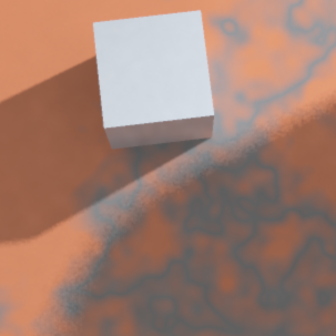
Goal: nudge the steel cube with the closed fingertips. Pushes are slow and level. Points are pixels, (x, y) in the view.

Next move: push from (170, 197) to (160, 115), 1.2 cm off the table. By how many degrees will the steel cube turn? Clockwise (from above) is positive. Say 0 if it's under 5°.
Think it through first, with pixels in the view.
In the view, it goes mostly up.
The center of mass is at (154, 82).
The push's line passes through the center of mass.
Pushing up, through the center of mass, slides it with almost no turn.
Answer: 0
